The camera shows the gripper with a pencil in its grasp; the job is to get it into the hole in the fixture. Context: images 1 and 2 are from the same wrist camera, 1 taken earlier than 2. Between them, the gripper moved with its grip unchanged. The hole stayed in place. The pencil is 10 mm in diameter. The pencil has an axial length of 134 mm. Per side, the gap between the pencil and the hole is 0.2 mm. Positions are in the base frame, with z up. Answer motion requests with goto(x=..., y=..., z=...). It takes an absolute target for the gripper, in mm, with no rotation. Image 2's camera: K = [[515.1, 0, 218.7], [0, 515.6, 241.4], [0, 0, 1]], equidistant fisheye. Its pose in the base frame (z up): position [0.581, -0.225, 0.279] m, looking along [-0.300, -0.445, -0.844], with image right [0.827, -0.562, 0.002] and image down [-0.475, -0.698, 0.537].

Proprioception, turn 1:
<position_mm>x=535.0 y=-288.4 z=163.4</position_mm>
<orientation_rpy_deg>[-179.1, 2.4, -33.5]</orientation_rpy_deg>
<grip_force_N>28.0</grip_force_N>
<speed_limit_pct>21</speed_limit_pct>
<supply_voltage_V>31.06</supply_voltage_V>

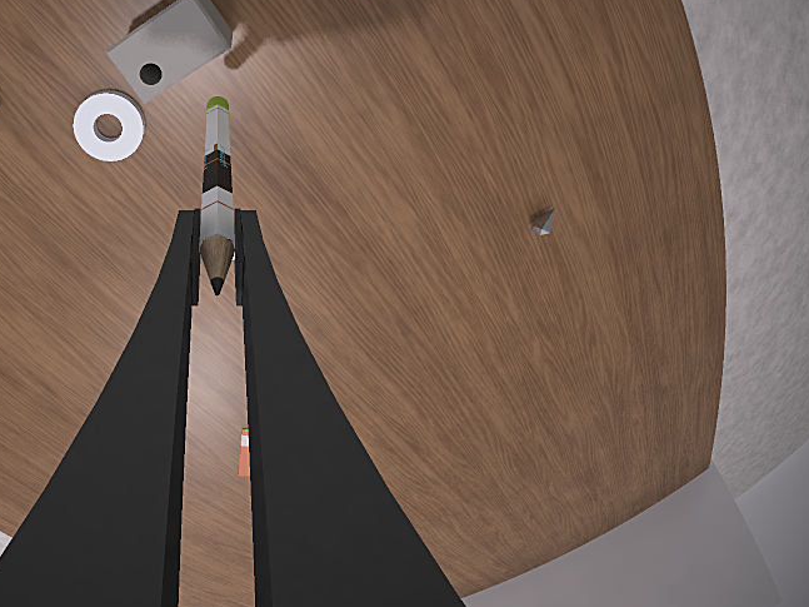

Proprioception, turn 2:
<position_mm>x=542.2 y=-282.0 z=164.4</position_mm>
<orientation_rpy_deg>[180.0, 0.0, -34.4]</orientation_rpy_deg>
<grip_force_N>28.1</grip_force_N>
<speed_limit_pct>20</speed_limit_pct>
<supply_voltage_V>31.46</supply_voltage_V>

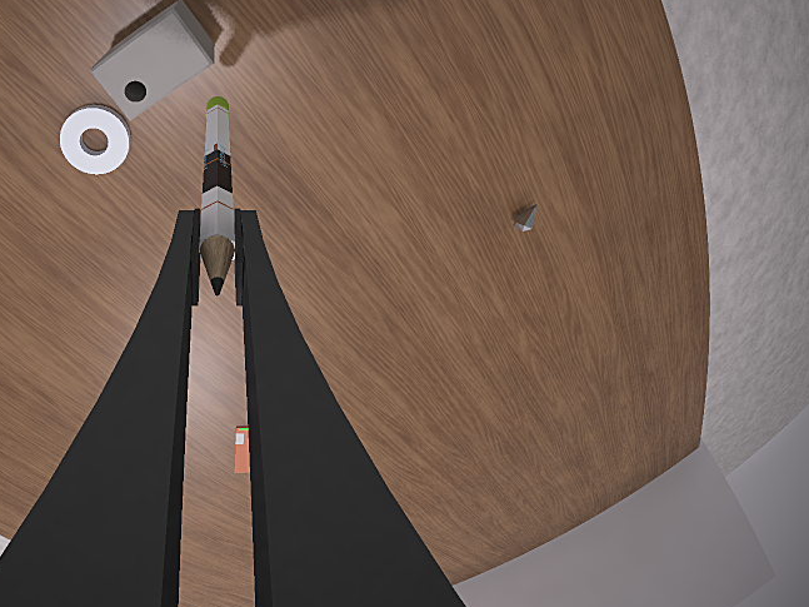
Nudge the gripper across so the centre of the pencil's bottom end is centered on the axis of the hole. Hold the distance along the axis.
goto(x=513.8, y=-256.4, z=164.4)

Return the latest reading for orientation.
[180.0, 0.0, -34.4]

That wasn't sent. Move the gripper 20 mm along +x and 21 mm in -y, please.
goto(x=562.2, y=-303.0, z=164.4)

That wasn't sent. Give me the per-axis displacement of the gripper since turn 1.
x=7.2 y=6.4 z=1.0
